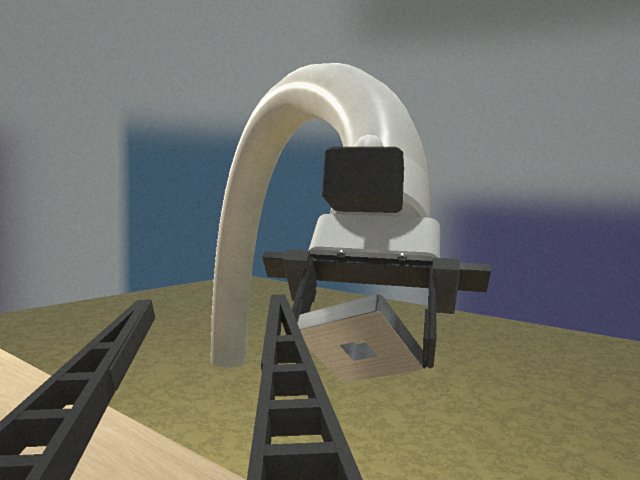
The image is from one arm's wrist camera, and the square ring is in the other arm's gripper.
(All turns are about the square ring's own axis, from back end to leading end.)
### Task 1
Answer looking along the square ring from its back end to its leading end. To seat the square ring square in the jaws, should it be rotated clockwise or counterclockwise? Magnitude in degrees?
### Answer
counterclockwise, 27 deg
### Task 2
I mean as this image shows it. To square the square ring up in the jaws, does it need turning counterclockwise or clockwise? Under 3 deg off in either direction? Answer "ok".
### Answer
clockwise
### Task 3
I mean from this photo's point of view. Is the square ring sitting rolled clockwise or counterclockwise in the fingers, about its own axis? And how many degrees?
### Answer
counterclockwise, 27 deg
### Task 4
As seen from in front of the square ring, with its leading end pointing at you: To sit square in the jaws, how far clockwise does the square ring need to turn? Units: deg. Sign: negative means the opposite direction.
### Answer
+27
